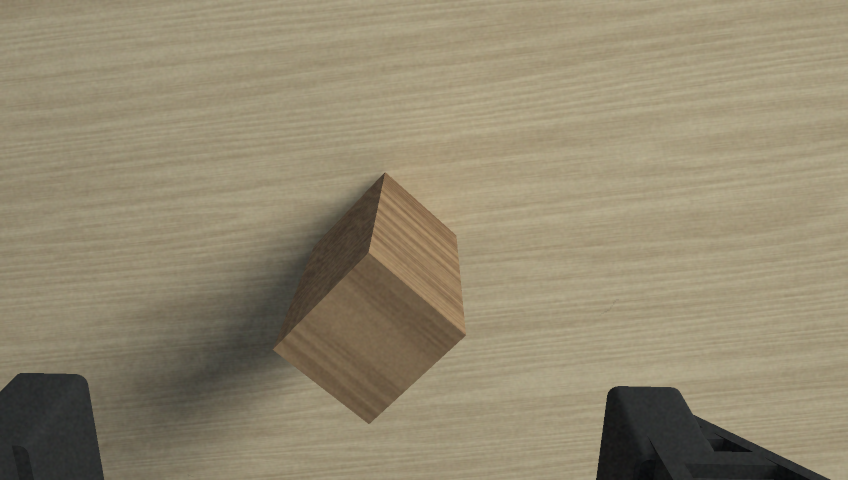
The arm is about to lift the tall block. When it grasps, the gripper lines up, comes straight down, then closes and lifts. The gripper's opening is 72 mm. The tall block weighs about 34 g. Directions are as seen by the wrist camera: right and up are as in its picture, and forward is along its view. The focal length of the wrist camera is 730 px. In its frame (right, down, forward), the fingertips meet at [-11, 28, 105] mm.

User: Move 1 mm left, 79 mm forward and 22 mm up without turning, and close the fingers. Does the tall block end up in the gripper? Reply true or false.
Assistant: true
